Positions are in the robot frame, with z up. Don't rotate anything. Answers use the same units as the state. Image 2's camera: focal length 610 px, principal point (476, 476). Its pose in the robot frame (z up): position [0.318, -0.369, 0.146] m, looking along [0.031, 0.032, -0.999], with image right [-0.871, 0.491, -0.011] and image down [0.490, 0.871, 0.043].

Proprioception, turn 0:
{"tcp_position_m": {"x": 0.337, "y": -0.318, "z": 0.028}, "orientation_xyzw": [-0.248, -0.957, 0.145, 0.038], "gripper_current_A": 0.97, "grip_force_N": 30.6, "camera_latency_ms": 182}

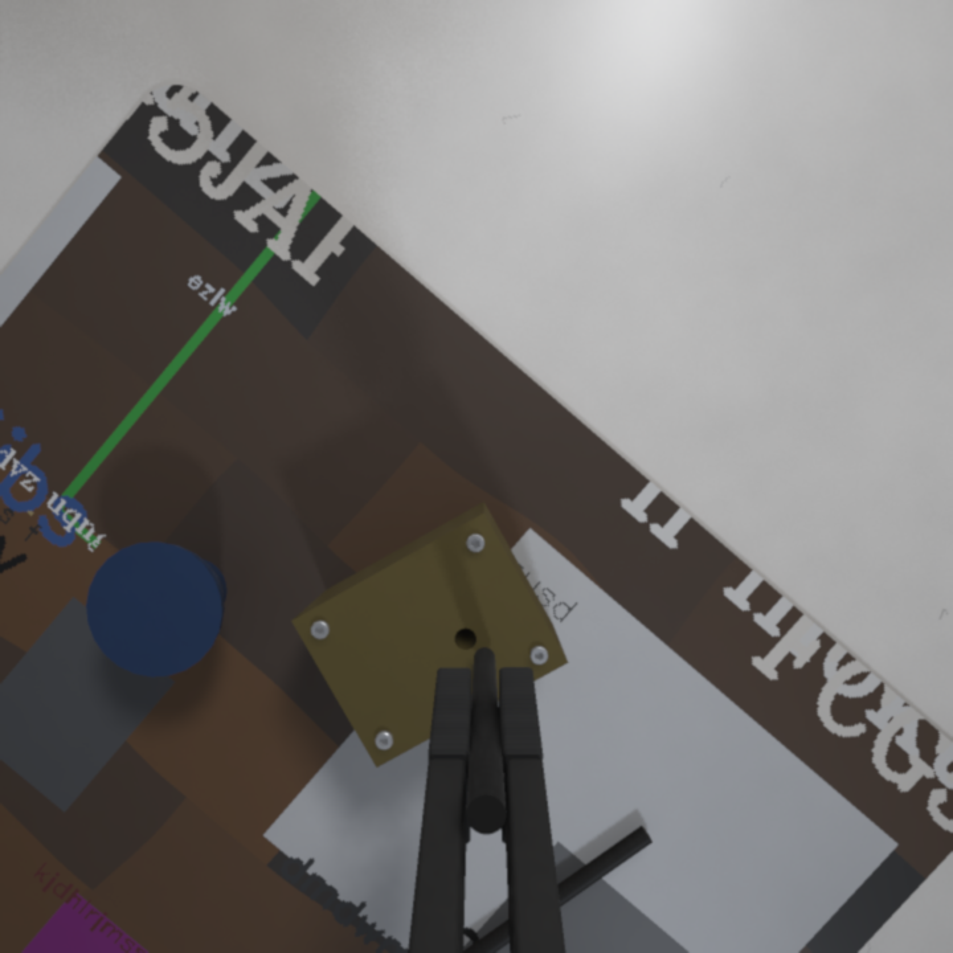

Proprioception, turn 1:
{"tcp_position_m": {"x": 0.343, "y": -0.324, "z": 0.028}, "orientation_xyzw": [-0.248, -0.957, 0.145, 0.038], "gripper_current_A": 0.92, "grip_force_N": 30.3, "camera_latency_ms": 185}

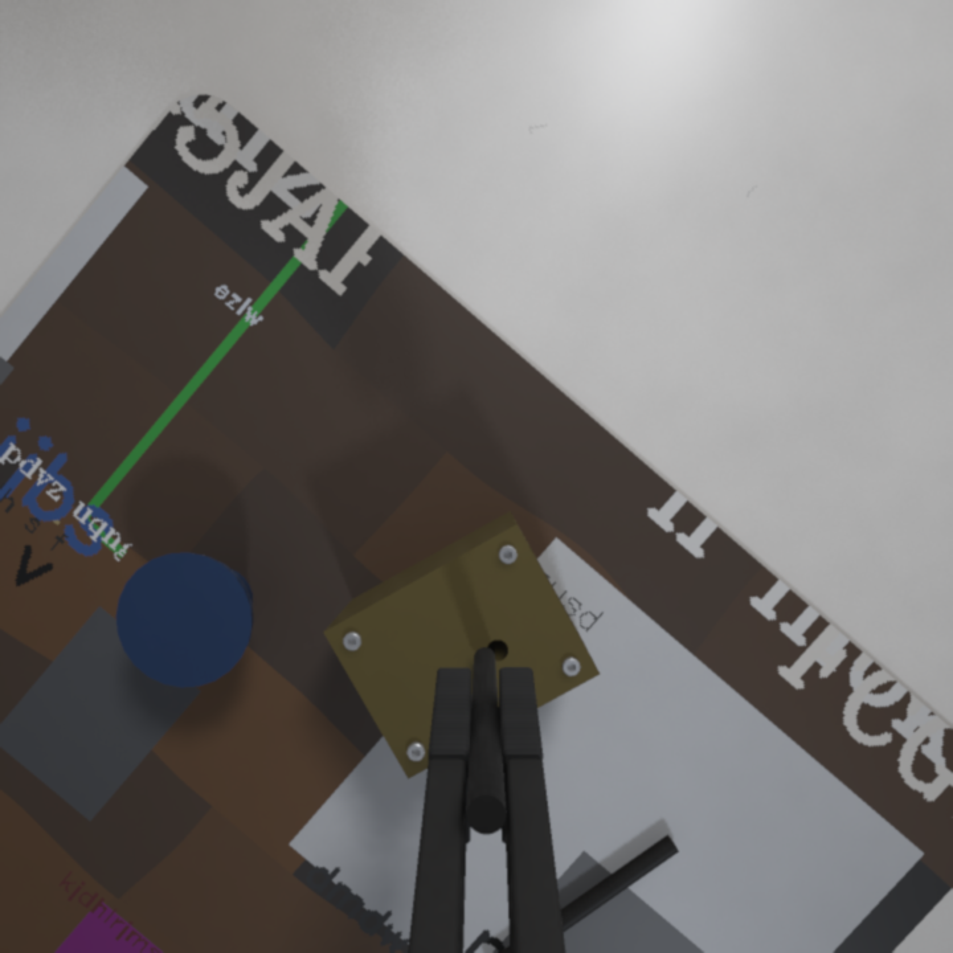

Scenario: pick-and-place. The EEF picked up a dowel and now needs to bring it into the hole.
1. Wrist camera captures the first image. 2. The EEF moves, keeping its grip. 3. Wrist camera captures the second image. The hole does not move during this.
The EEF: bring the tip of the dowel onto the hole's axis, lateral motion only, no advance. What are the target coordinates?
{"x": 0.340, "y": -0.323, "z": 0.028}

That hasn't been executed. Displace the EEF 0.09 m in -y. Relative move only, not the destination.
{"x": 0.000, "y": -0.090, "z": 0.000}
